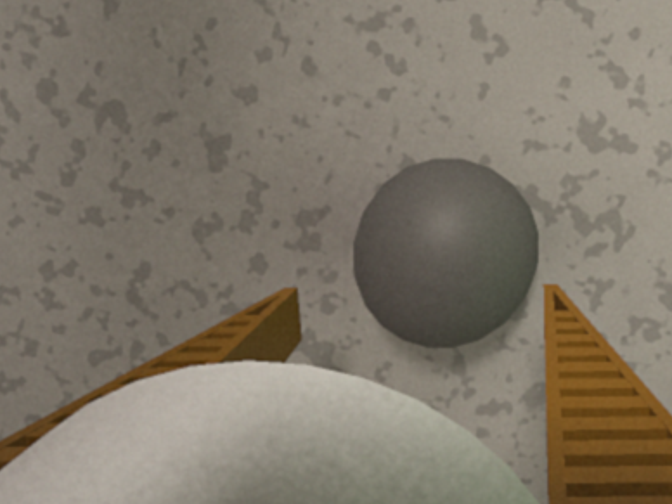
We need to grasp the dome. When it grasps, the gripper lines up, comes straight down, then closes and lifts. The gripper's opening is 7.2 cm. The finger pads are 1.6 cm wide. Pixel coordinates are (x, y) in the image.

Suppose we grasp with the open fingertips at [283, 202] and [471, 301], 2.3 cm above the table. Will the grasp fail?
Yes
